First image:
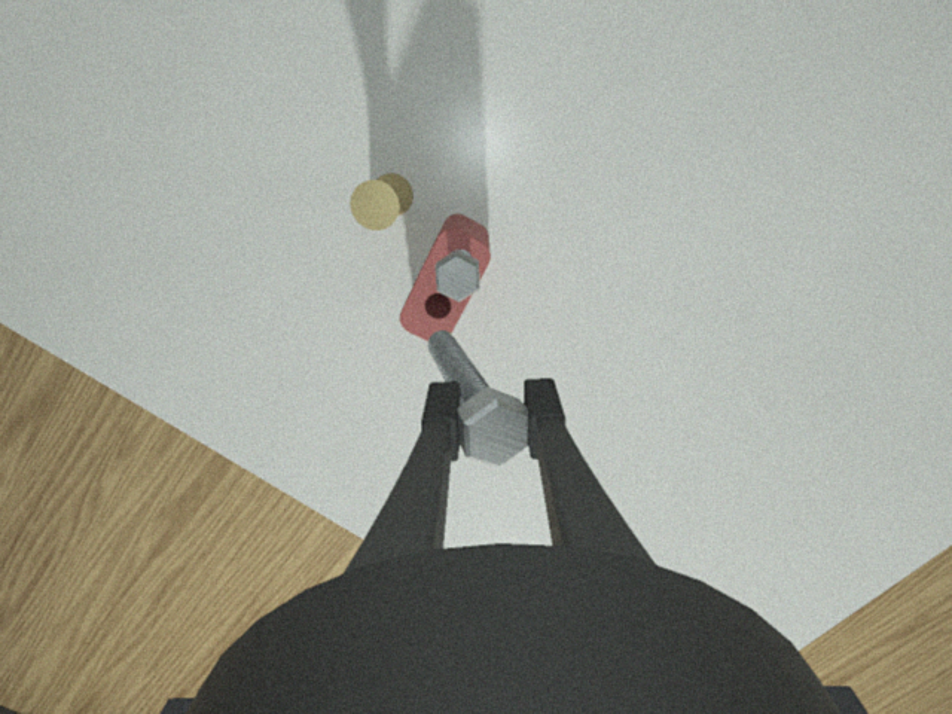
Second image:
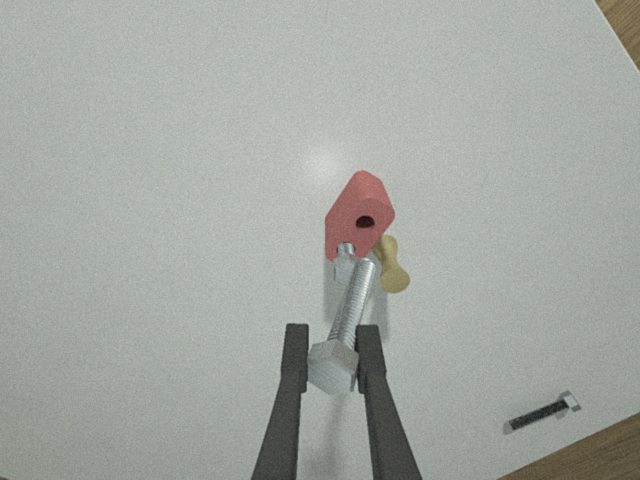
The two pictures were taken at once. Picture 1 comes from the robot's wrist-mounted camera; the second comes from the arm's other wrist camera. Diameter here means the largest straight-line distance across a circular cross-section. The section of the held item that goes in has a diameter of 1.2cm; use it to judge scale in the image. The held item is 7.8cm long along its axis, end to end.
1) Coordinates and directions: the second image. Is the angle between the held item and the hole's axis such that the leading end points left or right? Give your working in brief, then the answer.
Leading end at (365, 266)
50 mm back along its center line: (345, 327)
If it were straight, that would be at (377, 330)
The difference has a component of 30.5 px left
At about 2.3 px/mm, that's 30.5 / 2.3 = 13.3 mm
Its tail end leans asin(13.3 / 50) = 15° that way, so its leading end points right
Answer: Right
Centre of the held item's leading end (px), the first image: (441, 343)
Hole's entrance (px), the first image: (438, 306)
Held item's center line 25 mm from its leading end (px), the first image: (455, 366)
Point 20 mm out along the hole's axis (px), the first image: (434, 318)
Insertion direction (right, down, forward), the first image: [0.01, -0.38, 0.93]
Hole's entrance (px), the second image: (365, 224)
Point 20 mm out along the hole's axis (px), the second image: (368, 238)
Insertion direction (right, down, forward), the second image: [0.01, -0.49, 0.87]
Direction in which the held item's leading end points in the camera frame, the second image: [0.28, -0.47, 0.83]
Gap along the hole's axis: 52.6 mm
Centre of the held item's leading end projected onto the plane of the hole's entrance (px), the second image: (357, 223)
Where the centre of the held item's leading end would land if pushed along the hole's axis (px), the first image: (448, 306)
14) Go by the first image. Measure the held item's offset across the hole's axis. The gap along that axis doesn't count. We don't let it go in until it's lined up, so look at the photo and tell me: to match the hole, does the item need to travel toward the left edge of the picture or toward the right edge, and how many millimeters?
Toward the left edge, 5.2 mm
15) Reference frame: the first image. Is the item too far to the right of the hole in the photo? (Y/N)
Y
